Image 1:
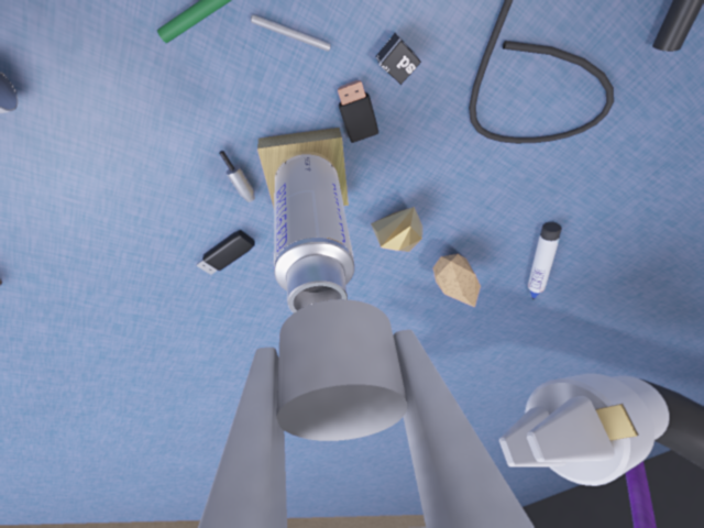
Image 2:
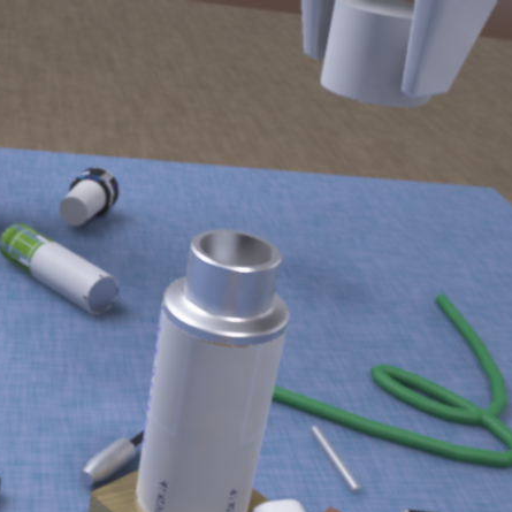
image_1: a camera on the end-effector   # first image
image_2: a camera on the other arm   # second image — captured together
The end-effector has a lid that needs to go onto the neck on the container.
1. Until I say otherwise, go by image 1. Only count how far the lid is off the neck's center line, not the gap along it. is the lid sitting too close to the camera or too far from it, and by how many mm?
too close to the camera, 42.5 mm

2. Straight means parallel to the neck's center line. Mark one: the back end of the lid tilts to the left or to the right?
left

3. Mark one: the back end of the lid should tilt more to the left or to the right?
right

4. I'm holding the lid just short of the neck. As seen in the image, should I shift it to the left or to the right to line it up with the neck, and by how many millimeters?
To the left, 5.2 mm

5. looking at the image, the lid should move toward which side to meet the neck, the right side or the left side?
the left side

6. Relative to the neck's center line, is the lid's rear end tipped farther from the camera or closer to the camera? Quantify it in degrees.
0.1° farther
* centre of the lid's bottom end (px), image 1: [335, 334]
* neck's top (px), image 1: [318, 302]
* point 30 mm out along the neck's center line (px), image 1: [323, 359]
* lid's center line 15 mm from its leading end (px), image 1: [339, 380]
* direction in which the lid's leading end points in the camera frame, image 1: [-0.10, -0.71, 0.69]
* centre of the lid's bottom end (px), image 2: [374, 91]
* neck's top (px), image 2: [236, 248]
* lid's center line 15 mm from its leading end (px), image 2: [384, 40]
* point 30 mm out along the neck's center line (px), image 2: [253, 154]
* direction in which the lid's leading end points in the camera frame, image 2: [-0.13, 0.87, 0.47]
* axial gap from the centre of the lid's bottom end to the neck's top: 47.1 mm
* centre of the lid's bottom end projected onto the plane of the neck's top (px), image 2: [341, 231]
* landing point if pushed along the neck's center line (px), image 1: [323, 231]

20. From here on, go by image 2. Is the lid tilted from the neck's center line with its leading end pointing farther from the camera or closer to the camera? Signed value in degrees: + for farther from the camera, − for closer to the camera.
-1.1

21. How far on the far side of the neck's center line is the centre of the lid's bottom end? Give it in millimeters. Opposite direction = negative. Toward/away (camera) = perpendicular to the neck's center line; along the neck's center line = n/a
29.4

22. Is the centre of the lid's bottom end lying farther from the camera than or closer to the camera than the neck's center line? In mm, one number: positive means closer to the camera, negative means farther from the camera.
-29.4
